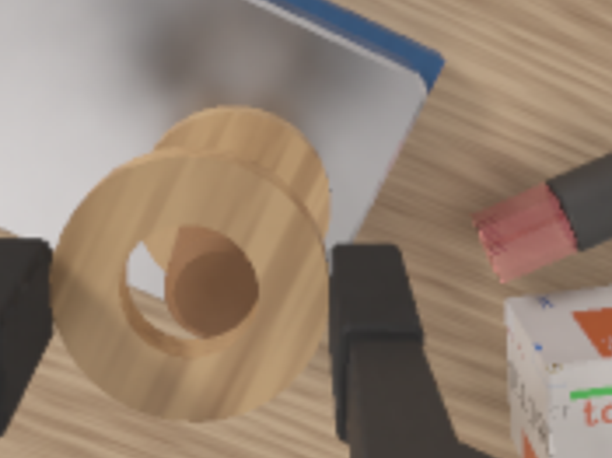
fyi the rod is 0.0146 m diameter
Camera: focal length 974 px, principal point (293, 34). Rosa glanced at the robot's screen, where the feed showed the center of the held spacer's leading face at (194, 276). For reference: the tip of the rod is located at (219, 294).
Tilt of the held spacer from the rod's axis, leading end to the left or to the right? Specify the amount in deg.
right, 2 degrees
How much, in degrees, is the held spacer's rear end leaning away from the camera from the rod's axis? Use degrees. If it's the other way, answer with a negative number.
-1
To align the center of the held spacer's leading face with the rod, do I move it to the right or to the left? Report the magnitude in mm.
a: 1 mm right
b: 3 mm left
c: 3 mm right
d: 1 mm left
c
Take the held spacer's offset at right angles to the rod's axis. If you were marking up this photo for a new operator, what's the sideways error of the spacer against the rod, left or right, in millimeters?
Left, 3 mm
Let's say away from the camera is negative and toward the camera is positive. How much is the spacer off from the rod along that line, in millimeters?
+7 mm
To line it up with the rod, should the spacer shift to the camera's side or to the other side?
the other side
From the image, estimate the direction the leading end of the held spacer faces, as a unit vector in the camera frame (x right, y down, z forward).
[0.03, -0.15, 0.99]
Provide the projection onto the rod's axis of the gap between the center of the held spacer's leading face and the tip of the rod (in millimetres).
11 mm
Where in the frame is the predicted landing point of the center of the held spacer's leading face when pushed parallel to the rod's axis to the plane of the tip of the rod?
(202, 240)
